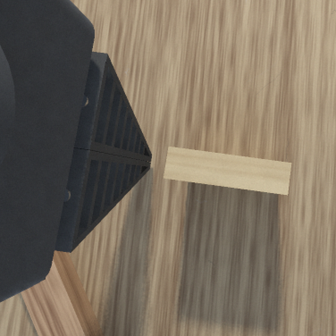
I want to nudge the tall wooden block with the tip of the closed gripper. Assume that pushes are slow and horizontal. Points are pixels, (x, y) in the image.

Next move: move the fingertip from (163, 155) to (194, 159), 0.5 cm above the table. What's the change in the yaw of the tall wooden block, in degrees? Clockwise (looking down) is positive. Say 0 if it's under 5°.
0
